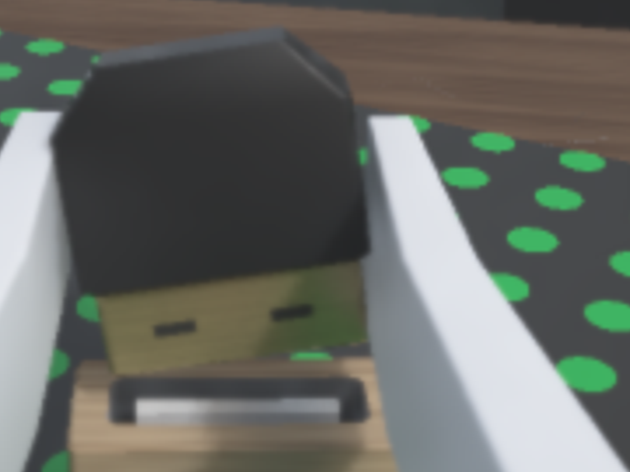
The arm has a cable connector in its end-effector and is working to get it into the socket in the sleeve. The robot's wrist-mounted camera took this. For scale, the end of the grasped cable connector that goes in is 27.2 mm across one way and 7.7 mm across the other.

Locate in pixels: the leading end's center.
(239, 344)

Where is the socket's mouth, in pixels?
(238, 400)

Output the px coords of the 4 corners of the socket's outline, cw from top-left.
(110, 378), (362, 376), (372, 423), (106, 425)

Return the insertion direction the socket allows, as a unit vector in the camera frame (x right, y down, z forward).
[-0.02, 0.89, 0.46]

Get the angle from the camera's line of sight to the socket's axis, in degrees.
54

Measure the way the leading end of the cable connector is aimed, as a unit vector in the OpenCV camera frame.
[0.15, 0.94, 0.31]

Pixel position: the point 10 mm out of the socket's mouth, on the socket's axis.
(240, 321)

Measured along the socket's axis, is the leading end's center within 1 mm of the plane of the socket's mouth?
no

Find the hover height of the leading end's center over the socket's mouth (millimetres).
7

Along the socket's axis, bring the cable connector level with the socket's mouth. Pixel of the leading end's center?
(238, 398)

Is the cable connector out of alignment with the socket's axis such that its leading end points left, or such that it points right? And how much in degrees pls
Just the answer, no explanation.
10° right

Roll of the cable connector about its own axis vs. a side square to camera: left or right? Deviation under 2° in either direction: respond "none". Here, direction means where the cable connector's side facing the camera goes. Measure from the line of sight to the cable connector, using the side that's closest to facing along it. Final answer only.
left

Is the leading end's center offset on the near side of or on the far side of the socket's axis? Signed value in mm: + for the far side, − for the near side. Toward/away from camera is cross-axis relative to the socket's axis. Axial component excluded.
0

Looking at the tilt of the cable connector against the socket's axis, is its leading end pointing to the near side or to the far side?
near side

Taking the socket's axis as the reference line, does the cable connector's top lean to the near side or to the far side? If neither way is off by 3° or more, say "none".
far side
